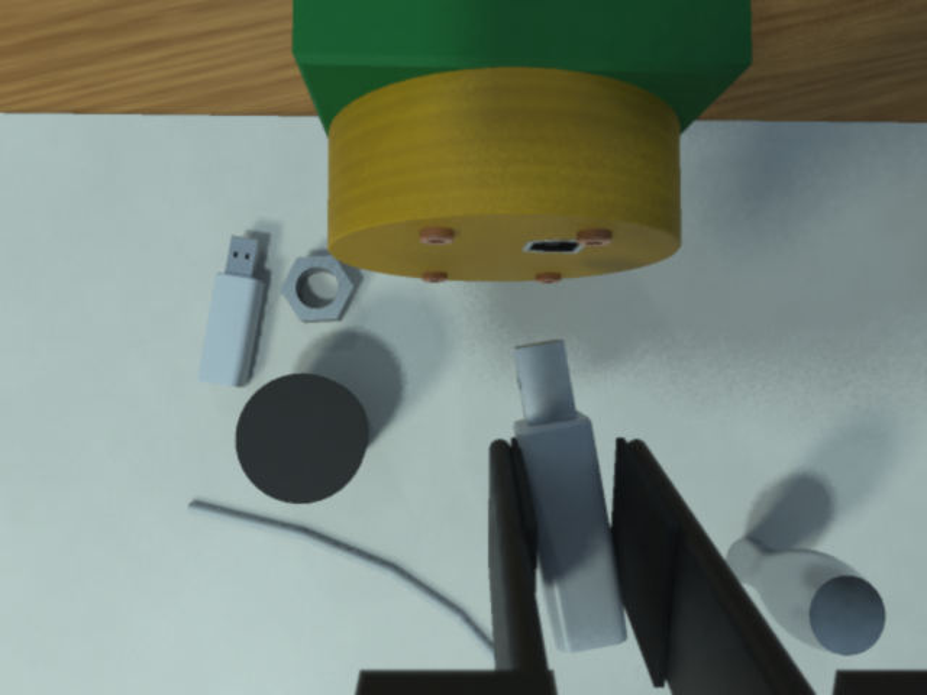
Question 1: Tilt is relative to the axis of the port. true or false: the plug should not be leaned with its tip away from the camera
false
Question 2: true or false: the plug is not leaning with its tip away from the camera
true
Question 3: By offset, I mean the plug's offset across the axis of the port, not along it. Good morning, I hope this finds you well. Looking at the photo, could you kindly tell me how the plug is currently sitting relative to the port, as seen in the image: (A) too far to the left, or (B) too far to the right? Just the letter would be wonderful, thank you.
A
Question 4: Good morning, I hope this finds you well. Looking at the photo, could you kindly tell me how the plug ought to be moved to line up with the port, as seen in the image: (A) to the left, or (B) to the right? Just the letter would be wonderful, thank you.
B
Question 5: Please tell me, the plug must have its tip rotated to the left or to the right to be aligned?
To the right.
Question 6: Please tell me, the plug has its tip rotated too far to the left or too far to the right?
Too far to the left.
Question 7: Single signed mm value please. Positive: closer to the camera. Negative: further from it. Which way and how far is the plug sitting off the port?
5.8
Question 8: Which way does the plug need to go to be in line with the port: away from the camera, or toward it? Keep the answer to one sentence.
It needs to go away from the camera.
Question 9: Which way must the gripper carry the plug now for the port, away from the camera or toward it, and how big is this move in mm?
Away from the camera, 5.8 mm.
